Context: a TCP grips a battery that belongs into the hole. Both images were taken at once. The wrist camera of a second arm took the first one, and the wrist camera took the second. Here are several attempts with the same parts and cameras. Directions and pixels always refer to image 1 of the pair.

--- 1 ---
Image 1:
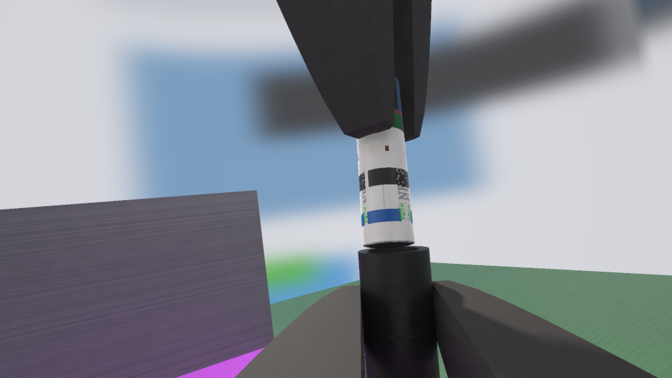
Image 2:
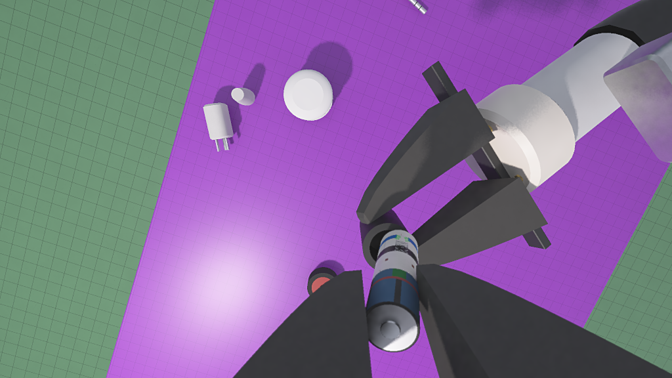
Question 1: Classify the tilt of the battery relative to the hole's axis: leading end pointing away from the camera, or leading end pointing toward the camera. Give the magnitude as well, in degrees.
12 deg toward
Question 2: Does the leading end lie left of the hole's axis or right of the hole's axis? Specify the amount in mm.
1 mm left
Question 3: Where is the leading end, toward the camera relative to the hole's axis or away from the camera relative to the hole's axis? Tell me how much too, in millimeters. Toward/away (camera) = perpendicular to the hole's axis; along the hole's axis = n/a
5 mm toward
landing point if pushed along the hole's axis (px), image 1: [389, 251]

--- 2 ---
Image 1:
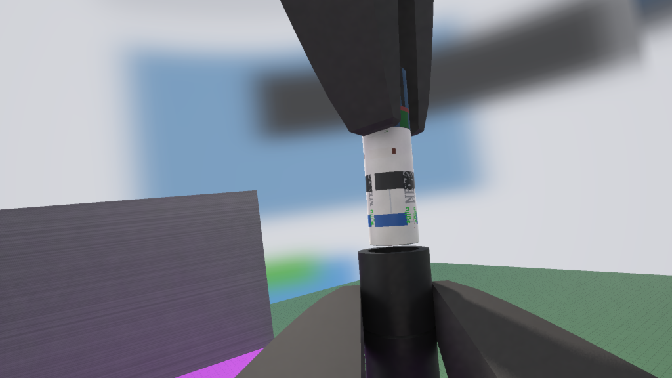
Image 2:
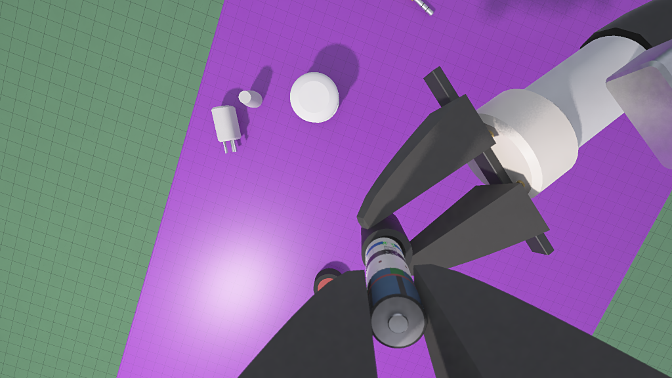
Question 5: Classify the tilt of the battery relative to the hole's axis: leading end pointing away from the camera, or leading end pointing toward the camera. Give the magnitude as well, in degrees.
0 deg
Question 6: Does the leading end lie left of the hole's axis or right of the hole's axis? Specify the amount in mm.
1 mm right
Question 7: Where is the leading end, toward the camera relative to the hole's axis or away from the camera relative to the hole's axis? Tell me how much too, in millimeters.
2 mm away
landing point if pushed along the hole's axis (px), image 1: [394, 249]

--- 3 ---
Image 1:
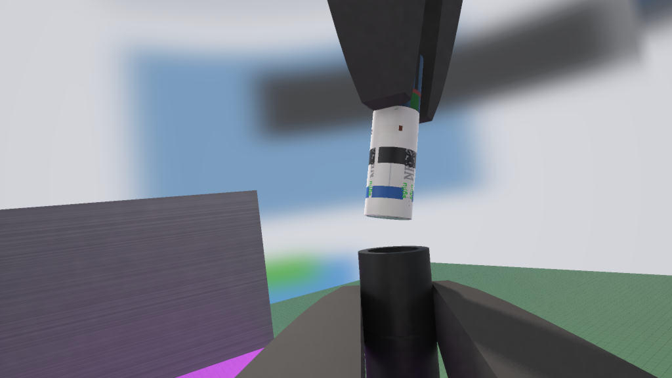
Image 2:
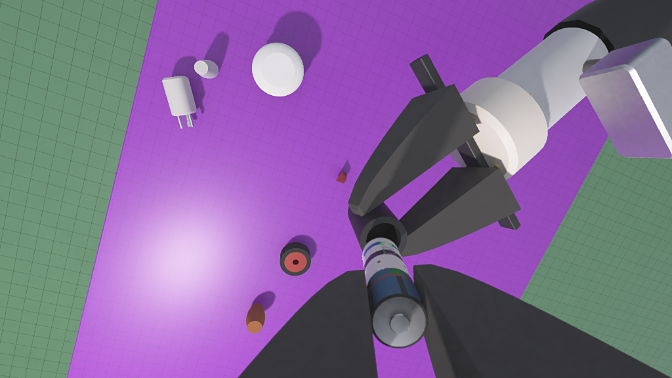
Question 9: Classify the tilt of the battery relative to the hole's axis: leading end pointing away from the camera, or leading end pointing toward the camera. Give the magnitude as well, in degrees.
4 deg toward
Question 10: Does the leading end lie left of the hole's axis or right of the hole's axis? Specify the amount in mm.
1 mm left
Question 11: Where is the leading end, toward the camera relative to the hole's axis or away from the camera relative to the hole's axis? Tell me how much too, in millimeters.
5 mm away
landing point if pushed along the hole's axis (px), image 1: [389, 248]
